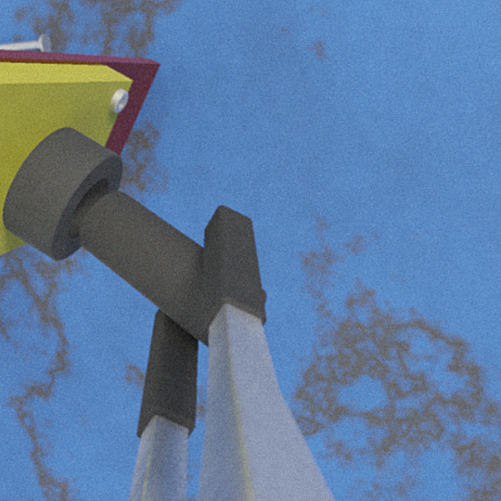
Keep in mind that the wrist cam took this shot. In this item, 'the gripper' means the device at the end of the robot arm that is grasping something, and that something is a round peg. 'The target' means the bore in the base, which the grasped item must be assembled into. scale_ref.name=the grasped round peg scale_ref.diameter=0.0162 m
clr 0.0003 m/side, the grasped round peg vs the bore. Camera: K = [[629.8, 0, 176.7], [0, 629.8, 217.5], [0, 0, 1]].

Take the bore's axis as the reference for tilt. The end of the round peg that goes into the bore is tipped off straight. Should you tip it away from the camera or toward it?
toward
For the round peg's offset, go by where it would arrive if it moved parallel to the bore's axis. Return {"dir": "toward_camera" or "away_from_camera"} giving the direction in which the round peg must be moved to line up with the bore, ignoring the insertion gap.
{"dir": "away_from_camera"}
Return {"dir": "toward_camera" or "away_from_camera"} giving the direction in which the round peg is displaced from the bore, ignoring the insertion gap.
{"dir": "toward_camera"}
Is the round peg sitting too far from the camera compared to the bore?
No
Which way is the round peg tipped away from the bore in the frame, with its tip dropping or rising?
rising
